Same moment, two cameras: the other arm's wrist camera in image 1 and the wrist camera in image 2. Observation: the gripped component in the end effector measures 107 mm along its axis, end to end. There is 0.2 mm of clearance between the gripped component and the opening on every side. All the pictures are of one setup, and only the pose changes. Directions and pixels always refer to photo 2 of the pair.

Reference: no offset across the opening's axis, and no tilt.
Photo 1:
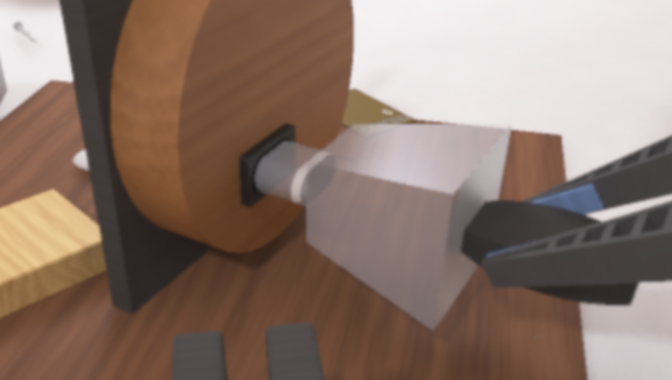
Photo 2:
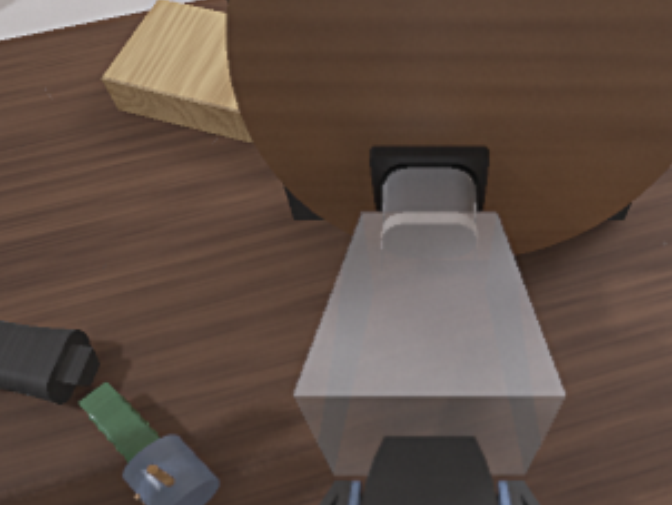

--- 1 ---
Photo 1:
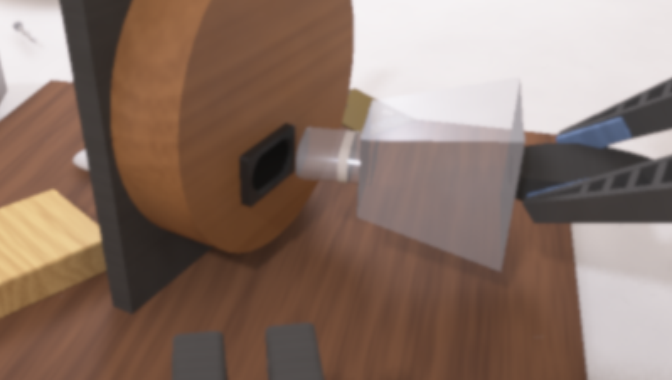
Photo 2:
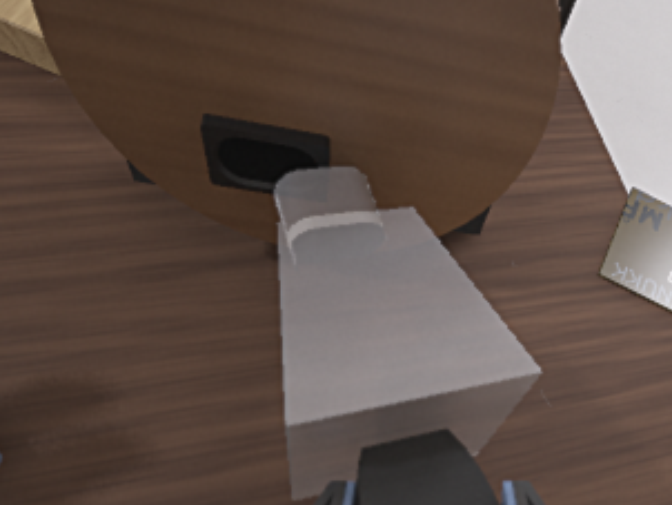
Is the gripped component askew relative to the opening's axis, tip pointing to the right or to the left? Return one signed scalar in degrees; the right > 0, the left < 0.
-19
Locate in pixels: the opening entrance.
[267, 166]
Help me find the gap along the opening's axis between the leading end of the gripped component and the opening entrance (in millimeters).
3.4 mm

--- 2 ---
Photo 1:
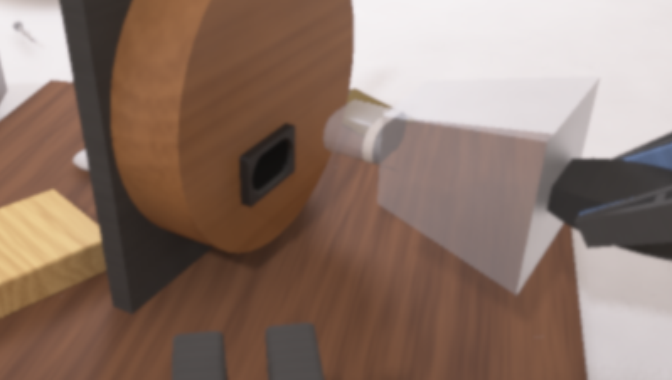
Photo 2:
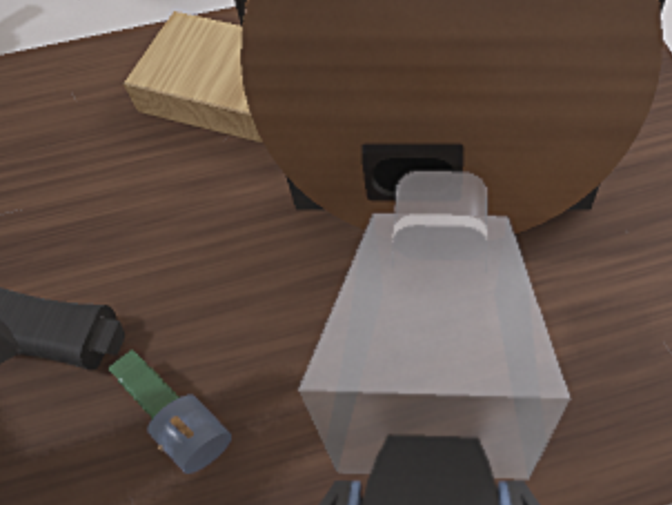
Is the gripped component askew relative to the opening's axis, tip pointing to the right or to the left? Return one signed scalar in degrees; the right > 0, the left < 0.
+2
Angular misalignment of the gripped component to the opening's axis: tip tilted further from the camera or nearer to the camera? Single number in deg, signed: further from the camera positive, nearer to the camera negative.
+1
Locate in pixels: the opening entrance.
[413, 178]
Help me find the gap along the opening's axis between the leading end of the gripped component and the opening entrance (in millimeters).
18.9 mm

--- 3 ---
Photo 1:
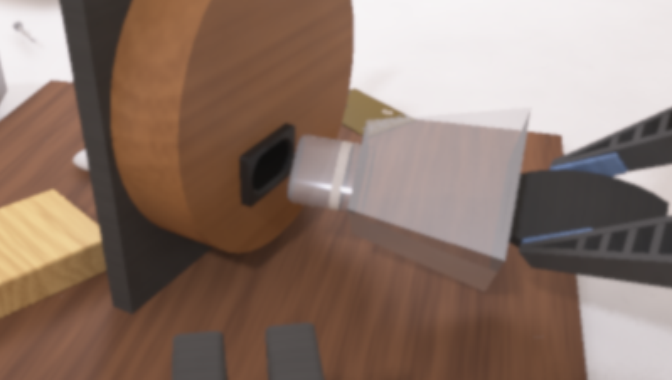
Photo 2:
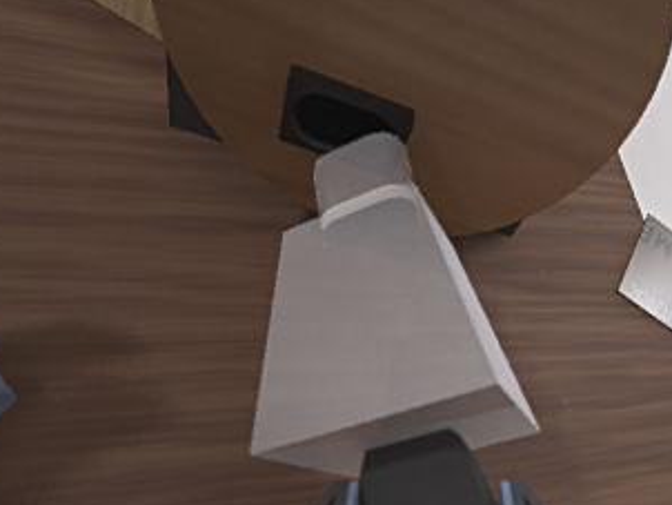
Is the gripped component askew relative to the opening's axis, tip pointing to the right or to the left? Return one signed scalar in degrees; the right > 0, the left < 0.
-16
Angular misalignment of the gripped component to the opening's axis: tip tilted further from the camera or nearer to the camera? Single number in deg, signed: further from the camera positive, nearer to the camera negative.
-5
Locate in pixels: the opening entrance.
[345, 130]
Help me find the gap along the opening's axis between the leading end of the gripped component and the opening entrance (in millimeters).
5.7 mm

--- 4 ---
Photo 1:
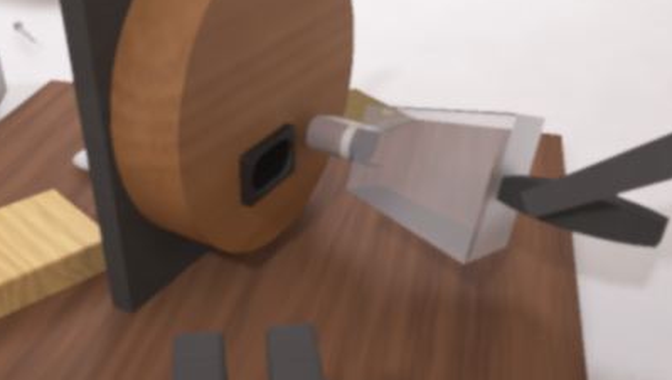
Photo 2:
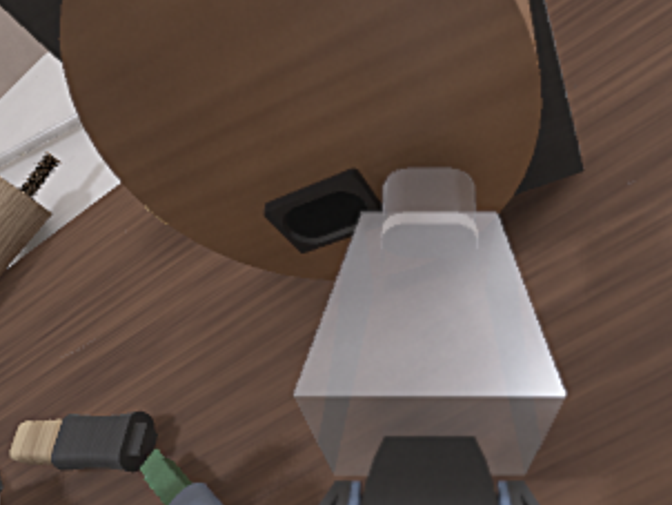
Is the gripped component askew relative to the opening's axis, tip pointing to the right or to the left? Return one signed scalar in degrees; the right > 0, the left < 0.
+2
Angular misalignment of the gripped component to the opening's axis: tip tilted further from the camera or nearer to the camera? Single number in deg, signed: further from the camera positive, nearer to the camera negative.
-1
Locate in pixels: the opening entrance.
[326, 218]
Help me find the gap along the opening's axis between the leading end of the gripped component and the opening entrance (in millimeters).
1.5 mm
